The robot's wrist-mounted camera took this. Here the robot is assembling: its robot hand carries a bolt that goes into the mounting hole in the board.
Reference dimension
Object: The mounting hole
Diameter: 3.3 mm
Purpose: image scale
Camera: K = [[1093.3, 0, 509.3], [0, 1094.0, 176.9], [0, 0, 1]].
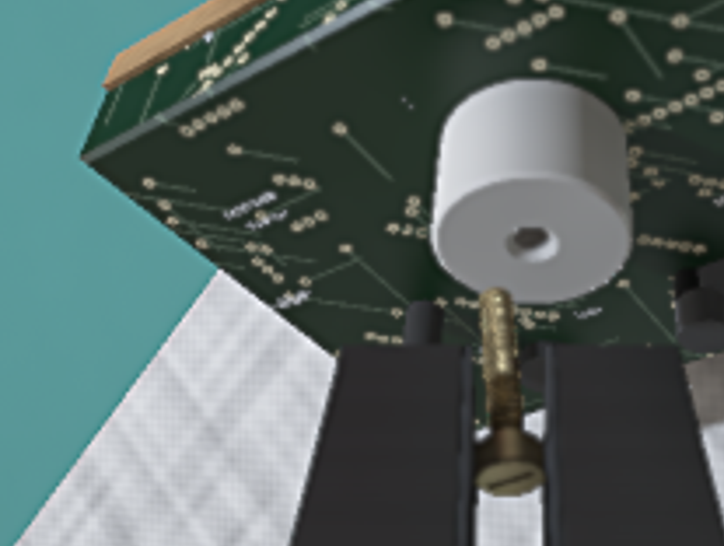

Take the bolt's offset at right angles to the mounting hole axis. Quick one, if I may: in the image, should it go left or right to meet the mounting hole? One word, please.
right

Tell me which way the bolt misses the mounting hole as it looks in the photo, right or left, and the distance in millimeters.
Left, 3.0 millimeters

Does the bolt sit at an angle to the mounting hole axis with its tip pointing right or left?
Left

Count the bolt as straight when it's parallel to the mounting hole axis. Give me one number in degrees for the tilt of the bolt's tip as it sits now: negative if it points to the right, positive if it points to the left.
+6°

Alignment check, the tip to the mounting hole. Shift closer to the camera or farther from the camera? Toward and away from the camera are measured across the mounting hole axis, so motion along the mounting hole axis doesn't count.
Closer

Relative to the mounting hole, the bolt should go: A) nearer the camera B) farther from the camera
A

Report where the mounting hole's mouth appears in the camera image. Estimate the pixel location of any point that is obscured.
(531, 244)

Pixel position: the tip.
(495, 297)

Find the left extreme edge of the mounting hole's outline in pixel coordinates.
(513, 243)

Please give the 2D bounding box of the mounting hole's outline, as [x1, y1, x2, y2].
[513, 232, 550, 256]

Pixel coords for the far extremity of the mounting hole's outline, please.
(531, 256)

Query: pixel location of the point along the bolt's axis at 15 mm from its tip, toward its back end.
(508, 444)

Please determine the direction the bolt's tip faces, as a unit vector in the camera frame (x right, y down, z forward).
[-0.07, -0.69, 0.72]

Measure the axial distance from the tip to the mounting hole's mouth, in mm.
2.7 mm

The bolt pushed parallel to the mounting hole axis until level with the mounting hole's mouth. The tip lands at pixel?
(497, 273)

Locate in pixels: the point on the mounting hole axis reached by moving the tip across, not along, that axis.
(531, 268)

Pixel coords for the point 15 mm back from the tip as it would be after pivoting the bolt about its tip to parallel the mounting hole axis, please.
(488, 447)
